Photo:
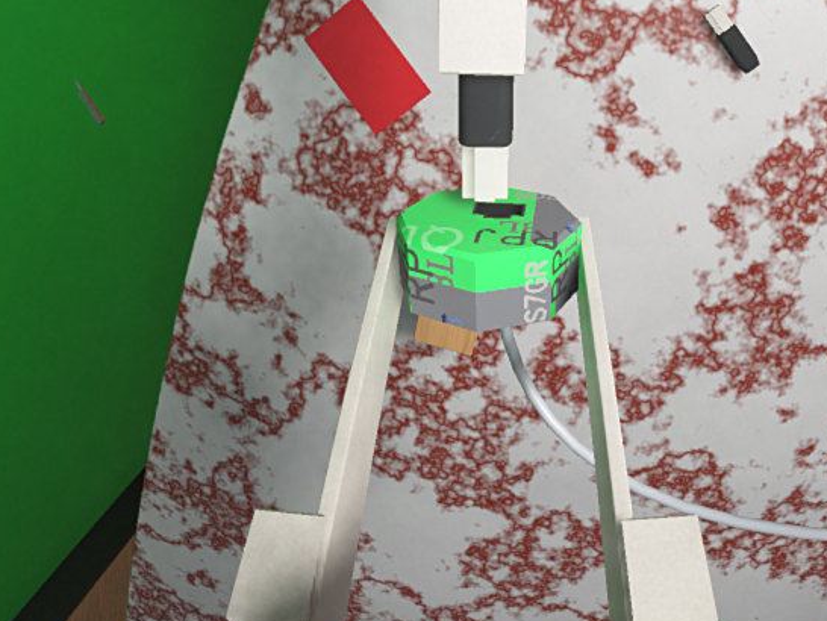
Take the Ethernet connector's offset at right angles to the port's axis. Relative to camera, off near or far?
Near
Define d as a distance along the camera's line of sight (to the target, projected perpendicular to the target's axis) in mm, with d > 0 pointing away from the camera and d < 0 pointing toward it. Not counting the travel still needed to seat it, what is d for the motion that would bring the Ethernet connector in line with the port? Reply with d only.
2.0
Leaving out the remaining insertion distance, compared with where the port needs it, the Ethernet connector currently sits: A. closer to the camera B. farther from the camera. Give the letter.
A
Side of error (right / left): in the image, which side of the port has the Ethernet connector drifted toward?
Left
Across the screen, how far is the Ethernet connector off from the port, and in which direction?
3.6 mm to the left
